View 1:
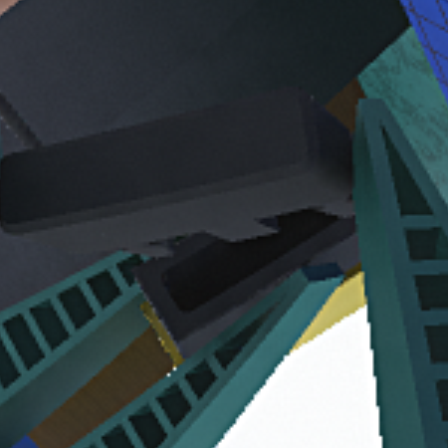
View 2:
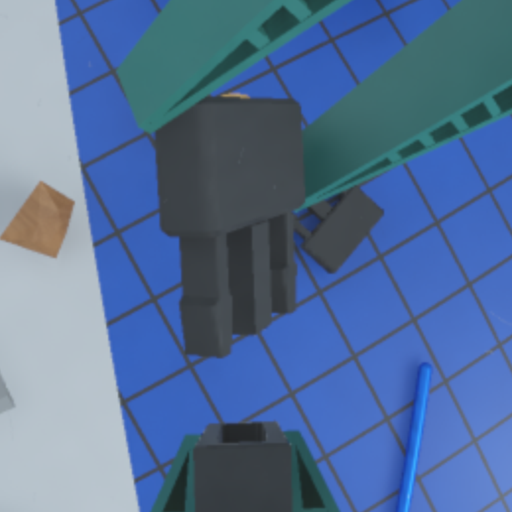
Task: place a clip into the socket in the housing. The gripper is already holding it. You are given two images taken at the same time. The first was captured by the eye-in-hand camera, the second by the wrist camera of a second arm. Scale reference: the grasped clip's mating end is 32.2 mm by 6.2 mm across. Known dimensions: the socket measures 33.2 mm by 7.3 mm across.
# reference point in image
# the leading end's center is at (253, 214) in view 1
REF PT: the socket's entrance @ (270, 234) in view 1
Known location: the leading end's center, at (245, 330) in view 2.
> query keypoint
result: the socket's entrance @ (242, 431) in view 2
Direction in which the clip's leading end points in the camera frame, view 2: [0.06, 0.99, 0.14]
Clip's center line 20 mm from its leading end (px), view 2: (240, 203)
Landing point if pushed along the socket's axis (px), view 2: (249, 432)
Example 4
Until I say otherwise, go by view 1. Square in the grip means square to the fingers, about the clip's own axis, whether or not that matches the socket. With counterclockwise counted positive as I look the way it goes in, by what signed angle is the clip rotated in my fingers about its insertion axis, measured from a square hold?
8°
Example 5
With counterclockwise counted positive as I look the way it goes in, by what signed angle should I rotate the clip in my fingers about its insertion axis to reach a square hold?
-8°
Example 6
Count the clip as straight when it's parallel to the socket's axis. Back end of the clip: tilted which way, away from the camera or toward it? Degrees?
Toward the camera, 7°
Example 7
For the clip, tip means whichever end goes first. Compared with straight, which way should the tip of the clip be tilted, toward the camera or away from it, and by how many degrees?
Toward the camera, 7°
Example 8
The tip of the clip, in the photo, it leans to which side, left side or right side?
right
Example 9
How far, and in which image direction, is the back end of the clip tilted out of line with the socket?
16° to the left
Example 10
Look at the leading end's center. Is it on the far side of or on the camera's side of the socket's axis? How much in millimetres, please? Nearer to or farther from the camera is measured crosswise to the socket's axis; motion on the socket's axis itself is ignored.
2.0 mm to the camera's side
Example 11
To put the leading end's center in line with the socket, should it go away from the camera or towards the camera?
Away
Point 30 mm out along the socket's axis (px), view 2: (235, 245)
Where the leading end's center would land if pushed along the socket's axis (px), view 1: (259, 249)
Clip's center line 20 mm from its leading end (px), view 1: (198, 189)
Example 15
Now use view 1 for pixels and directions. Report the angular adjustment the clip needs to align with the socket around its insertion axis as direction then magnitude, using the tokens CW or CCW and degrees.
CCW 25
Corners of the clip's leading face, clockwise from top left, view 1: (148, 213), (356, 165), (365, 212), (153, 258)
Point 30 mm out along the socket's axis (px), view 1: (259, 159)
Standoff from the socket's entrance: 16.1 mm
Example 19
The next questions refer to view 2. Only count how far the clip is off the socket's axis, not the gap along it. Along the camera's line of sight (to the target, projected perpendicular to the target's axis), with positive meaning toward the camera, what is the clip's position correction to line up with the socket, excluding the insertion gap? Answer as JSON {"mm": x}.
{"mm": -2.5}
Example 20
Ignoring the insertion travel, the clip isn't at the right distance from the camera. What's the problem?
It's too close to the camera.
